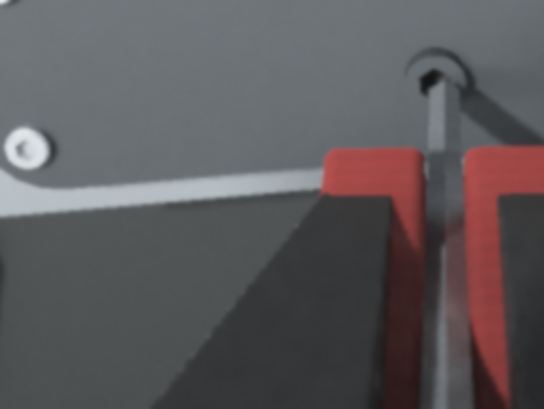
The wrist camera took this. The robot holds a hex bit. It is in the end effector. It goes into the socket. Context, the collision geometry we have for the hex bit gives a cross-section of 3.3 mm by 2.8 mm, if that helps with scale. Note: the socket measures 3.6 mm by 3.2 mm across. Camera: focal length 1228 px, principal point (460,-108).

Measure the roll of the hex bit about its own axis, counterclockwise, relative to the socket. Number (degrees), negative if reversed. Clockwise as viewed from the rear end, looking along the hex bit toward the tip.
-5

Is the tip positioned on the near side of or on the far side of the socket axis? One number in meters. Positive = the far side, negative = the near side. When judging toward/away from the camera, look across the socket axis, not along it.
0.000

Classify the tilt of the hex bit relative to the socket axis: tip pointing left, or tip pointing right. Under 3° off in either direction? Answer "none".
none

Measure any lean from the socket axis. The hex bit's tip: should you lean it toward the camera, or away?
toward

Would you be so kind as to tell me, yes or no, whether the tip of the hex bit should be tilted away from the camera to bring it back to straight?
No
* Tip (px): (444,96)
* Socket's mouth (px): (435,84)
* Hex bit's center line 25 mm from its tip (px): (445,197)
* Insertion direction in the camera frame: [-0.02, -0.27, 0.96]
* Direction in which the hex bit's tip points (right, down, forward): [-0.02, -0.15, 0.99]
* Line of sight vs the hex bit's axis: 18°
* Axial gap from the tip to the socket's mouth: 0.003 m
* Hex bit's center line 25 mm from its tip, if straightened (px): (446,233)
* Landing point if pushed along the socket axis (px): (444,85)
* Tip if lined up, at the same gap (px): (435,95)
